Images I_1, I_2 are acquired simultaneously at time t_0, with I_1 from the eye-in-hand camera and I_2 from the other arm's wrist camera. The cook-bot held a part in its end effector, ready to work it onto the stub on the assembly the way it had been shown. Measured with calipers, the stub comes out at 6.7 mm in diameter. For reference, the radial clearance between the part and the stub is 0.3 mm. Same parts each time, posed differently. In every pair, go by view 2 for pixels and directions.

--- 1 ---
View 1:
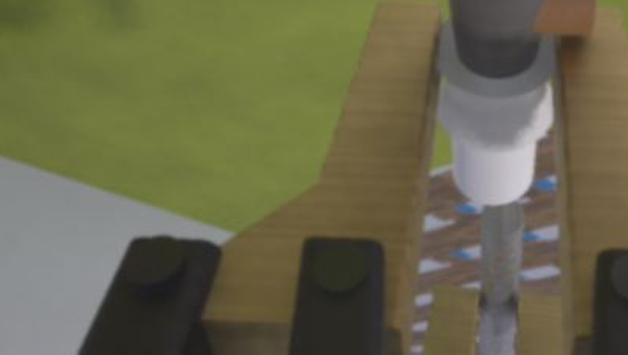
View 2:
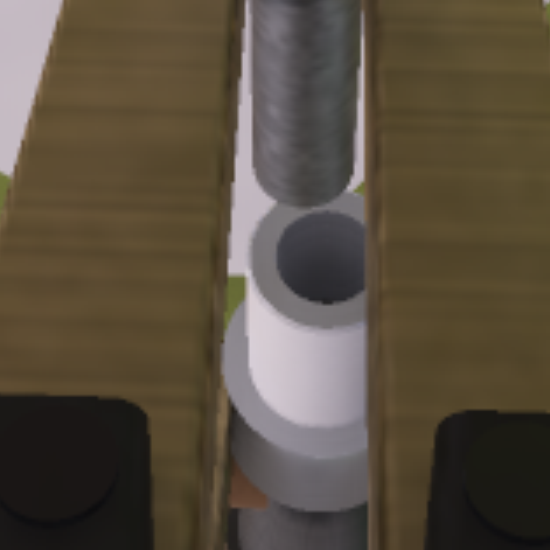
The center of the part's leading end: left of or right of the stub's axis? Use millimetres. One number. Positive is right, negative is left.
2
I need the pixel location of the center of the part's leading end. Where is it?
x=326, y=256
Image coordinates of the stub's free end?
x=303, y=162
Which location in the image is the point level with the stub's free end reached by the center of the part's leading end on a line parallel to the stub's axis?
x=330, y=165

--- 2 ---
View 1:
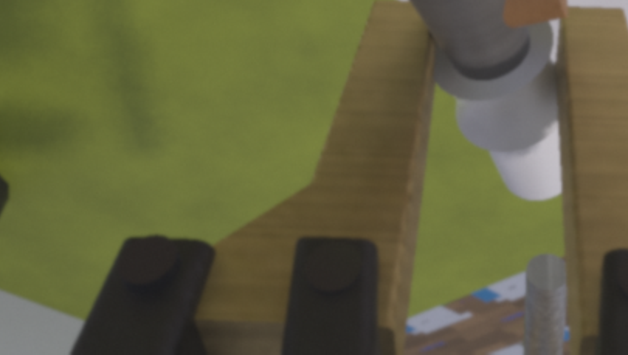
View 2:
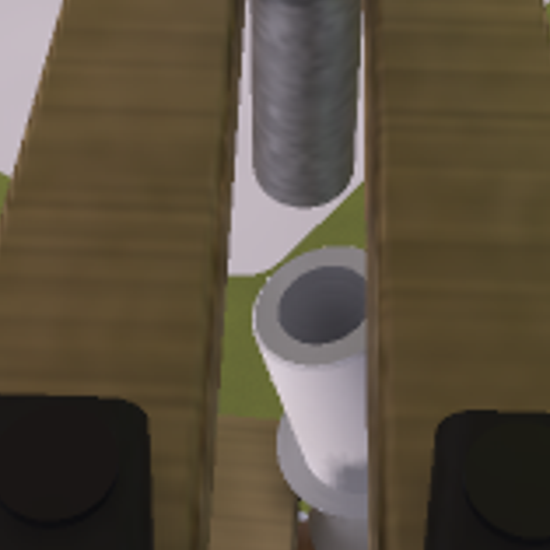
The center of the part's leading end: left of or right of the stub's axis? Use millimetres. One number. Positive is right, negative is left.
2
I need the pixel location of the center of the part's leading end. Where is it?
x=324, y=304
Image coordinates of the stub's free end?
x=303, y=162
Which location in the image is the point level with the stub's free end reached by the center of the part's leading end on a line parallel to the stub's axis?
x=330, y=147

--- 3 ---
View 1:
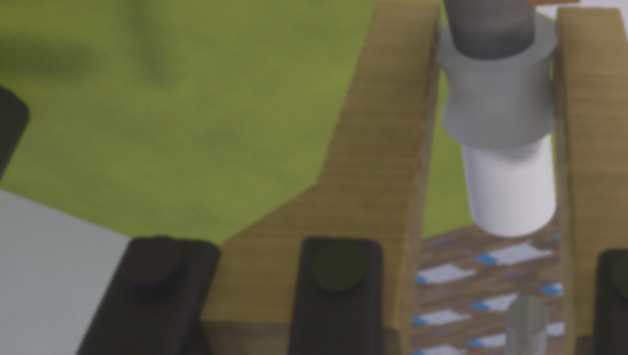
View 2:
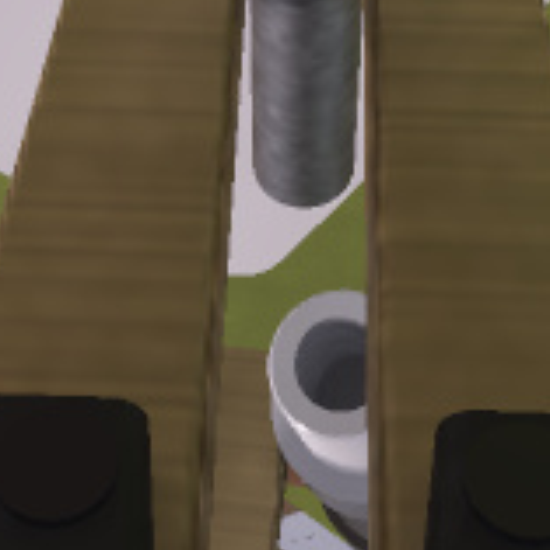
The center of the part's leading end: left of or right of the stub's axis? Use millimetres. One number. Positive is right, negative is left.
3
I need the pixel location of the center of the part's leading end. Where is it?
x=340, y=363
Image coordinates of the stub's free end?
x=303, y=162
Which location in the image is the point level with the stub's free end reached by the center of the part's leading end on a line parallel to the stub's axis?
x=351, y=166
